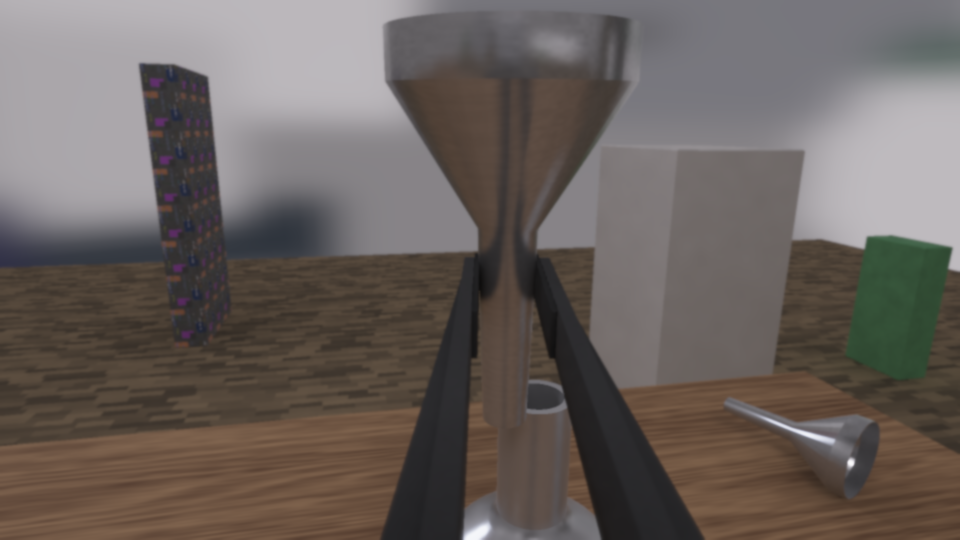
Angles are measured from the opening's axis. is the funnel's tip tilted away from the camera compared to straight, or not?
yes
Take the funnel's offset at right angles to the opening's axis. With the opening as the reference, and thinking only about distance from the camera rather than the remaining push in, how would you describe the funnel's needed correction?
Further from the camera
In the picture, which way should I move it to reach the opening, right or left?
right
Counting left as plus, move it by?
-8 mm
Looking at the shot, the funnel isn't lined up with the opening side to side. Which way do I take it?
Right
